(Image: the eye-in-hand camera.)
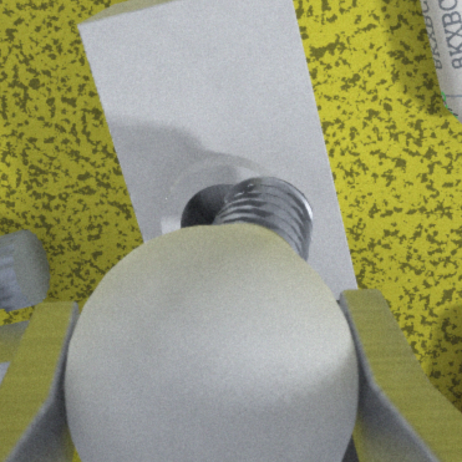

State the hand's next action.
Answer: Tilt the held light bulb's rear end 10 degrees to the right and 6 degrees toward the viewer, pivoting on its leading end. Shift the held light bulb 11.7 mm to the left and 10.7 mm away from the viewer. Then push it straight in.
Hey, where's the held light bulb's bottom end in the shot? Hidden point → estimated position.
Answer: (268, 216)
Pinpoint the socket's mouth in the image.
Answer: (226, 226)
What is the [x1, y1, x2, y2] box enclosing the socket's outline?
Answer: [181, 184, 271, 267]
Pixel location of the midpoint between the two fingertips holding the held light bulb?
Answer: (210, 340)
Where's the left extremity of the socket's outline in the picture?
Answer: (180, 223)
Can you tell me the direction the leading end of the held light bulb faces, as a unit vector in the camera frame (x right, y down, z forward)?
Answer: [0.25, -0.33, 0.91]
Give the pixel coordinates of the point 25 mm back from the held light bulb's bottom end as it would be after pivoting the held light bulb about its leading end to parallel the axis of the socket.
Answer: (268, 262)
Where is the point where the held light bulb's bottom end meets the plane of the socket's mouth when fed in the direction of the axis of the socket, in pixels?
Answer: (268, 196)
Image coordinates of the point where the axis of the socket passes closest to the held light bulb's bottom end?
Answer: (223, 248)
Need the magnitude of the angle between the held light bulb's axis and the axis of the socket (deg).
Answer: 12
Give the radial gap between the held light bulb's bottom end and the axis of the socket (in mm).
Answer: 15.8
